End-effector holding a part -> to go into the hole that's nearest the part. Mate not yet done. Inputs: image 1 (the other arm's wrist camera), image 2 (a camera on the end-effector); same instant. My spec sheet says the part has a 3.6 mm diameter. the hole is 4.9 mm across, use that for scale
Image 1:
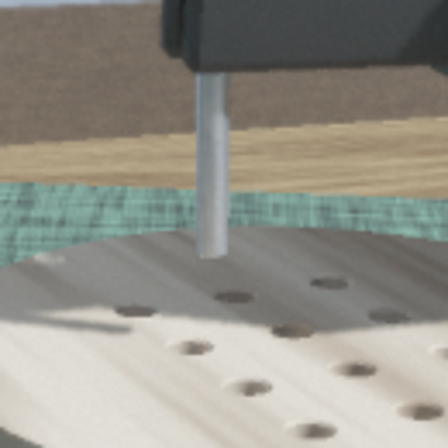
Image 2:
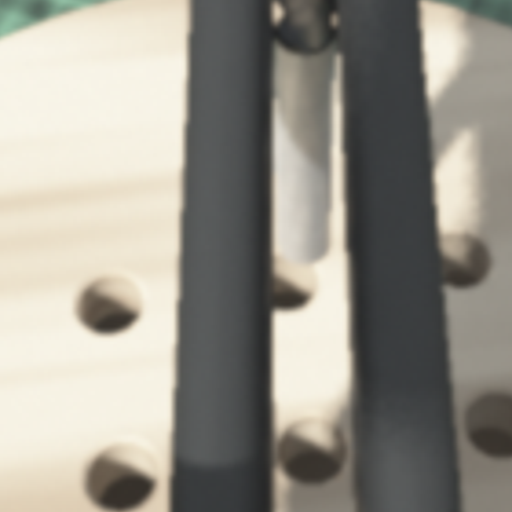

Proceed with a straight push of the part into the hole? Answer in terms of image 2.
Not yet. Move the part 1.4 mm to the left and 2.9 mm further from the camera. Then push it straight in.
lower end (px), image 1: (211, 255)
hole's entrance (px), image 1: (189, 346)
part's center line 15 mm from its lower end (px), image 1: (213, 124)
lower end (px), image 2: (304, 245)
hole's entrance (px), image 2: (286, 279)
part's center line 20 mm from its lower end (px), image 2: (305, 67)
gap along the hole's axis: 10.1 mm
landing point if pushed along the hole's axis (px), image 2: (305, 313)
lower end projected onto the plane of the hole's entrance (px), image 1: (208, 339)
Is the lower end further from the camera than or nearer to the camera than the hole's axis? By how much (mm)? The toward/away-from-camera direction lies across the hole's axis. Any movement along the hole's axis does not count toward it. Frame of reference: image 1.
further, 2.4 mm
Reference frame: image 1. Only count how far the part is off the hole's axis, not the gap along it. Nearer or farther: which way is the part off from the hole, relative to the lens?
Farther
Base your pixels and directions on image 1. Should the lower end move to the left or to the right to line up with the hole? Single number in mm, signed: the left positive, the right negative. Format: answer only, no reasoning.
+2.2
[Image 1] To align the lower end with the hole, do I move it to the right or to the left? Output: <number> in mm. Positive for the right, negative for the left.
-2.2
